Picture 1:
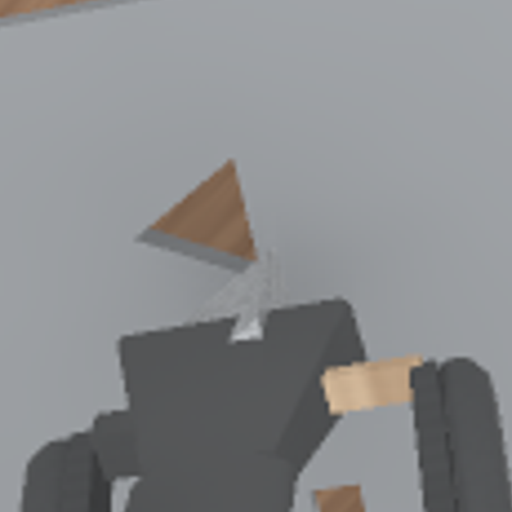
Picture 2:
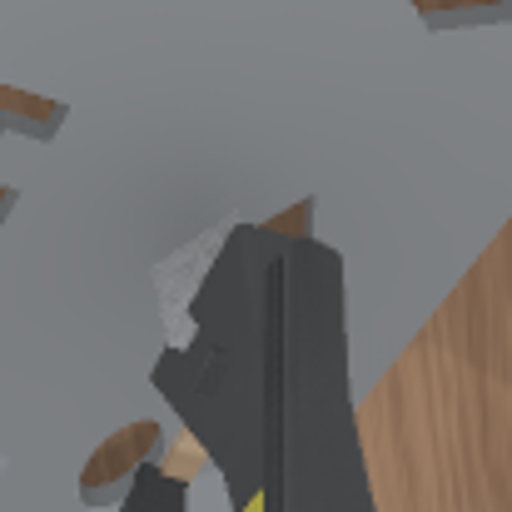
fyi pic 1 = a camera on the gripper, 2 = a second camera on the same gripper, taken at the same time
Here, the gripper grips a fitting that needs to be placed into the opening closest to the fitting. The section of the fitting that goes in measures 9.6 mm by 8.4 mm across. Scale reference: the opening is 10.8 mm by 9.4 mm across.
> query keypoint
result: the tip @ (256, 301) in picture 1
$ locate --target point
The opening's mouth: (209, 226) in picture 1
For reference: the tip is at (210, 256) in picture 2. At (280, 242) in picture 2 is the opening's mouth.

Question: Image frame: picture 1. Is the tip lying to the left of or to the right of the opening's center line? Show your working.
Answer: Tip at (256, 301), opening at (209, 226)
Gap along the axis ≈ 1.7 mm
Pushed straight in, it lands at (258, 292)
Its miss has a component of 59.1 px to the right
Scale that way ≈ 12.53 px/mm
Offset = 59.1 / 12.53 = 4.7 mm
So: Right
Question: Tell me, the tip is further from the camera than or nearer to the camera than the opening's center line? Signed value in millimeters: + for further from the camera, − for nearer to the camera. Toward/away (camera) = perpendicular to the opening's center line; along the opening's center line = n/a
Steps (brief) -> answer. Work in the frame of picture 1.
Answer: Picture 1: tip at (256, 301), opening at (209, 226)
Picture 2: tip at (210, 256), opening at (280, 242)
Let g be the gap along the axis, d the offset away from picture 1's camera, and s the offset to the right in picture 1
s ≈ 4.7 mm
In picture 1 it looks 5.1 mm out along the axis: 0.42 g + 0.91 d - 0.04 s = 5.1
In picture 2 it looks -0.8 mm out along the axis: 0.69 g - 0.66 d + 0.29 s = -0.8
Solving: g = 1.7 mm, d = 5.0 mm
So: 5.0
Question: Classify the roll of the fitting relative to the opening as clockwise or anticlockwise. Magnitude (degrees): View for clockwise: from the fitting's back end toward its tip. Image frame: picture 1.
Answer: 3° anticlockwise
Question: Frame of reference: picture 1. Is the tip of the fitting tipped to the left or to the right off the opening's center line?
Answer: Right
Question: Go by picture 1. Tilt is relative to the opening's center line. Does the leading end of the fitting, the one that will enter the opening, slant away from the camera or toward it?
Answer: toward
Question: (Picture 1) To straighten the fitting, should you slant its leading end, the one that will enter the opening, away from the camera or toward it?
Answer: away
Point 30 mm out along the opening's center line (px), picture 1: (167, 420)
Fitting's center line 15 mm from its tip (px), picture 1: (231, 409)
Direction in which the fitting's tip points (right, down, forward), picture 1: [0.13, -0.33, 0.94]
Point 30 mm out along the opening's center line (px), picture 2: (365, 492)
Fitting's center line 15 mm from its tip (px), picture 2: (243, 363)
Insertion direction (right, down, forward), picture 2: [-0.15, -0.65, 0.75]
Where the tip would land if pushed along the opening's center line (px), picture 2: (207, 243)
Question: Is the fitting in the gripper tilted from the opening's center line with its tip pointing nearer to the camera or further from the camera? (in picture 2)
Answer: Further
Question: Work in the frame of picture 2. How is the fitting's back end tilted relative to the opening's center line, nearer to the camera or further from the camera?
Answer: Nearer
